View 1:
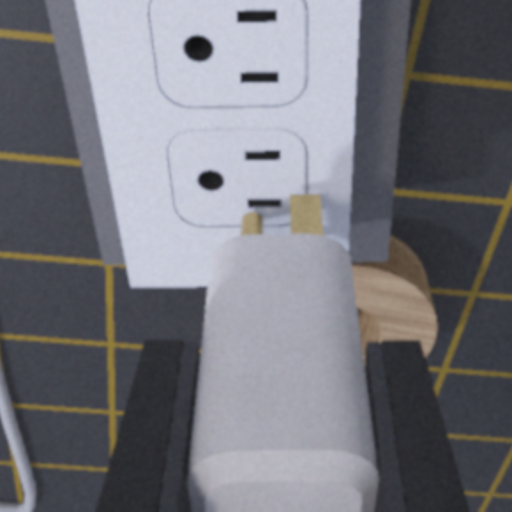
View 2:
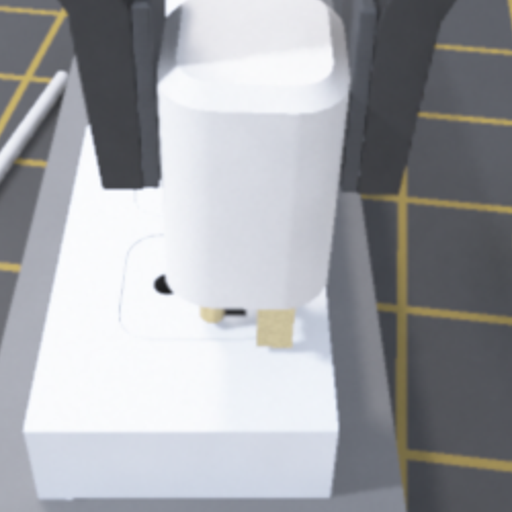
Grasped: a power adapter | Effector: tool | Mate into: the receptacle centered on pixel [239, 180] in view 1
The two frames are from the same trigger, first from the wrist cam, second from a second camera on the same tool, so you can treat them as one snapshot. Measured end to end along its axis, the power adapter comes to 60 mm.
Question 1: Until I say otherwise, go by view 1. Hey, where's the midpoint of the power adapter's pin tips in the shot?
[280, 218]
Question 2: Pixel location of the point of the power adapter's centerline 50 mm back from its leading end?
[282, 452]
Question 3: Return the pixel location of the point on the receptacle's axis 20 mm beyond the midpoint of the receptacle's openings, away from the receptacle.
[232, 250]
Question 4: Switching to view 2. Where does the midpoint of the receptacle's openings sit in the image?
[199, 284]
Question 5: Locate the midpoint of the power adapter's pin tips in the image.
[244, 315]
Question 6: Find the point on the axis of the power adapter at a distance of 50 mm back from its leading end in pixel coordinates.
[252, 92]
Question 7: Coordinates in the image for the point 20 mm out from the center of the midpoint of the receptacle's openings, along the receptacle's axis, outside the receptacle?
[197, 205]
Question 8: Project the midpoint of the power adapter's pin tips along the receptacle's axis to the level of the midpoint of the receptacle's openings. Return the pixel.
[244, 322]
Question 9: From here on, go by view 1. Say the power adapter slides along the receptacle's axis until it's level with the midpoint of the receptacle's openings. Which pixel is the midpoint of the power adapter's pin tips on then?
[280, 212]
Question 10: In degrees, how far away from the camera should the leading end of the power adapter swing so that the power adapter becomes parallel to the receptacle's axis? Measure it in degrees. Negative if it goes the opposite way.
1.2
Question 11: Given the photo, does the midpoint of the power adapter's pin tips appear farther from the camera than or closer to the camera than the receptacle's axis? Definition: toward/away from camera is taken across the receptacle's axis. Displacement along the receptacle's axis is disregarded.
Farther
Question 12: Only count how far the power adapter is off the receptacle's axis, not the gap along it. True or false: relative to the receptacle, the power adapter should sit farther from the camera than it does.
False
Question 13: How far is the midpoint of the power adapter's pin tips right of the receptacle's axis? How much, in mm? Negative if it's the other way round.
9.0
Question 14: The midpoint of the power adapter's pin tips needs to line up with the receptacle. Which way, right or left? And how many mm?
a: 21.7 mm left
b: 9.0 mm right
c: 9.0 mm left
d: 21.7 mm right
c
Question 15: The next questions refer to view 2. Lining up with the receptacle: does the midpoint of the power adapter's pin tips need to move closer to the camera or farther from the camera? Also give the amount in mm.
Farther, 9.2 mm
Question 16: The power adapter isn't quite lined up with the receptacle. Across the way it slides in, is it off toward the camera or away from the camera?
toward
